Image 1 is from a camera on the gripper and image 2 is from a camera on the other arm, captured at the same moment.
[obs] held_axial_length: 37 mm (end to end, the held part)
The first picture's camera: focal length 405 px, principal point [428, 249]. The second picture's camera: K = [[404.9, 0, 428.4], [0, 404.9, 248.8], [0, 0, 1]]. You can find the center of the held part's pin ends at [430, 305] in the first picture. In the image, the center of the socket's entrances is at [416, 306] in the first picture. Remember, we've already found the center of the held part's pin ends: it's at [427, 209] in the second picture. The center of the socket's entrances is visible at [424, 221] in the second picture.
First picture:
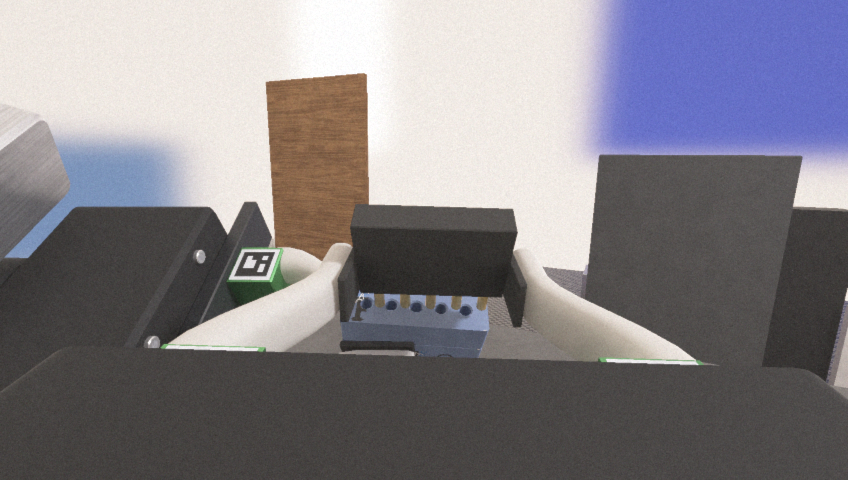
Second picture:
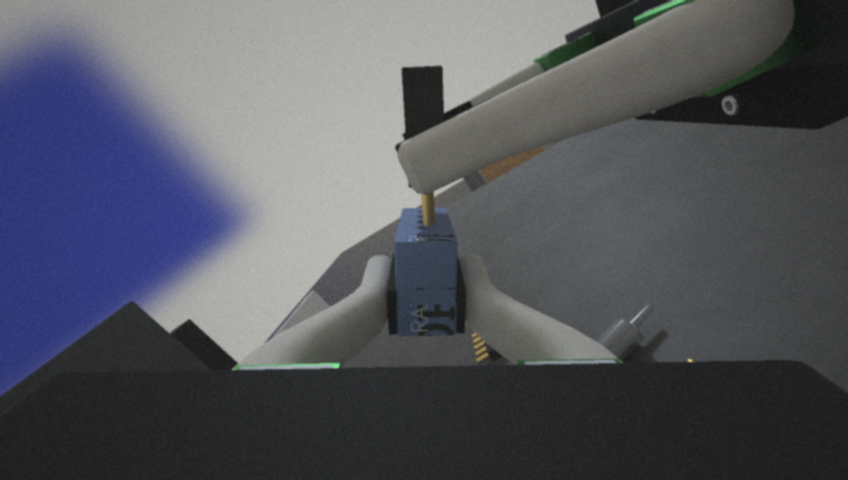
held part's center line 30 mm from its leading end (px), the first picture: [433, 236]
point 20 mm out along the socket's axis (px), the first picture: [420, 267]
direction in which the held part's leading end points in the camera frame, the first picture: [-0.02, 0.70, 0.71]
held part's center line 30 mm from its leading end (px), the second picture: [422, 101]
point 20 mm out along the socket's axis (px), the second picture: [424, 149]
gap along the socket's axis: 0.27 cm
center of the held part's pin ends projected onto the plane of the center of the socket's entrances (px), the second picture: [427, 218]
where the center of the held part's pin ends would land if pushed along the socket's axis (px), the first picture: [429, 309]
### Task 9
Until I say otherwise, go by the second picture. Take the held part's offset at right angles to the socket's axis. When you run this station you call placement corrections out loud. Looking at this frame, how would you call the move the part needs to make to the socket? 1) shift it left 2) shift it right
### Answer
1
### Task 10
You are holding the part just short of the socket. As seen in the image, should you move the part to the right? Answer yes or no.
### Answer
No
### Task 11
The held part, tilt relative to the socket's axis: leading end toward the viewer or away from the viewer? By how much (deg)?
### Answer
away, 4°
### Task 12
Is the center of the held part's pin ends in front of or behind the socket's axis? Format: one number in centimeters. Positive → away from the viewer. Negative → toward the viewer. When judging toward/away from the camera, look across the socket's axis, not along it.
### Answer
0.45
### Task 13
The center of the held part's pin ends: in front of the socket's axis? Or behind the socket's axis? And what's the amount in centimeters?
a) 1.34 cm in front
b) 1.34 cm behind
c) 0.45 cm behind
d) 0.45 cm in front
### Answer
c
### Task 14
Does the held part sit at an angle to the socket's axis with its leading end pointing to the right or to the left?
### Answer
right
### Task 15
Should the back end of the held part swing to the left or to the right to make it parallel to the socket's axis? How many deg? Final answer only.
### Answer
right, 2°
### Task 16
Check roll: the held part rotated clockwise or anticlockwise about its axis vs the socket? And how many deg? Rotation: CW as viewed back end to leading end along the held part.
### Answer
0°
